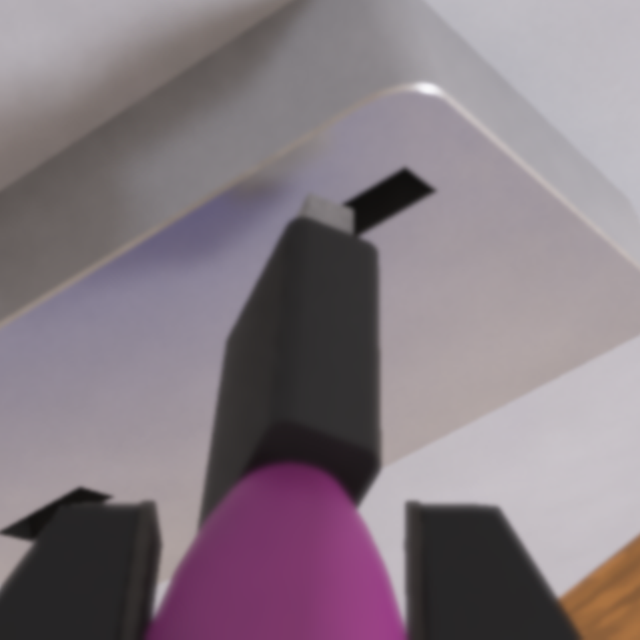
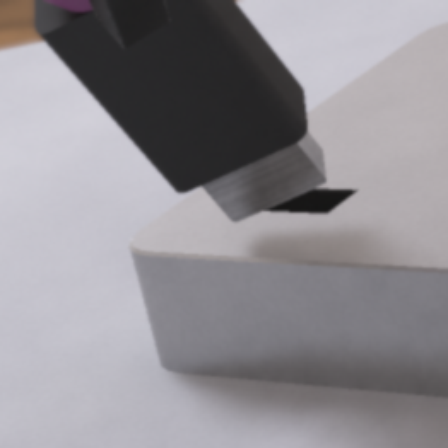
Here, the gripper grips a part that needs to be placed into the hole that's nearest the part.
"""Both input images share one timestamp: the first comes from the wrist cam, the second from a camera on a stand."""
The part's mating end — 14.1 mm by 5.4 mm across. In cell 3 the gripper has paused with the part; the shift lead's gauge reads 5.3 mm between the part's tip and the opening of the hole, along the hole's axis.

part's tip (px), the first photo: (305, 246)
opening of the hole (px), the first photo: (363, 213)
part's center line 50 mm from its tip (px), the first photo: (280, 577)
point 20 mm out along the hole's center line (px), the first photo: (412, 360)
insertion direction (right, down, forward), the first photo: [-0.27, -0.78, 0.57]
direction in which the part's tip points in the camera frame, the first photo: [0.00, -0.47, 0.89]
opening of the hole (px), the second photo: (292, 199)
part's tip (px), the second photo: (279, 188)
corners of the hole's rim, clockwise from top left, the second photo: (229, 208), (260, 187), (356, 190), (326, 213)
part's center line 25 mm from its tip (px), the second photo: (181, 70)
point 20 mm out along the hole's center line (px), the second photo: (259, 60)
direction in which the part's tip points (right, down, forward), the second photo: [0.50, 0.53, 0.68]
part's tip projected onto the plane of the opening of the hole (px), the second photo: (288, 225)
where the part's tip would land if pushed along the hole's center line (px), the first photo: (293, 209)

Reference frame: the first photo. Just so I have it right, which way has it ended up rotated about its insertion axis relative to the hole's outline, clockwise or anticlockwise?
Anticlockwise

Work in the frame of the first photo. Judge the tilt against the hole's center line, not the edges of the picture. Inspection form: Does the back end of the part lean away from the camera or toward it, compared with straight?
The back end leans 28.6° toward the camera.

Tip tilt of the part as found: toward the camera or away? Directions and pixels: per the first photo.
As found, the tip is tilted 28.6° away from the camera.

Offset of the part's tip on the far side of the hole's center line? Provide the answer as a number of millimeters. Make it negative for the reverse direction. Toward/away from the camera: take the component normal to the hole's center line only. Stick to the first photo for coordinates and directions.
-5.4

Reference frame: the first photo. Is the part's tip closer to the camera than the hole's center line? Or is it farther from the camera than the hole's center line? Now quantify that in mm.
closer, 5.4 mm

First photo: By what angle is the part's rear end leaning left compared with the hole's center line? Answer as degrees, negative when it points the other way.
10.2

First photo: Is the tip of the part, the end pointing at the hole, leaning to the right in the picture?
Yes

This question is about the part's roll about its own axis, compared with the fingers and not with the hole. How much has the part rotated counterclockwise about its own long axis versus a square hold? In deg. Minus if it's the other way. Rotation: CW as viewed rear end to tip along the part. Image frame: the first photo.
-25.4

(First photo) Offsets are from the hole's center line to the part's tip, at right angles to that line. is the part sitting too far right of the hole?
no

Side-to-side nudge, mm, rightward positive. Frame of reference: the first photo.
7.6 mm

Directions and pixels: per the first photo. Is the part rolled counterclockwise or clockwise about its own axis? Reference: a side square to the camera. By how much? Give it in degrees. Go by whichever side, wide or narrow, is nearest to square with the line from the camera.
clockwise, 20.5 degrees

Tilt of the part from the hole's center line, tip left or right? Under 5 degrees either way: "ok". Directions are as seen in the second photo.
right

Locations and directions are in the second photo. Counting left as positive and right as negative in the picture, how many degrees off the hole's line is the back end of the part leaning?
19.7°

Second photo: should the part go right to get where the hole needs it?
yes

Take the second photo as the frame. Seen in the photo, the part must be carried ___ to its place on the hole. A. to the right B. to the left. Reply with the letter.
A

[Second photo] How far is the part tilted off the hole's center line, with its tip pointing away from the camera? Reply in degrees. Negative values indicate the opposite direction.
23.4

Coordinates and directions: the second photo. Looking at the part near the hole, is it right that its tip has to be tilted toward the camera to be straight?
Yes
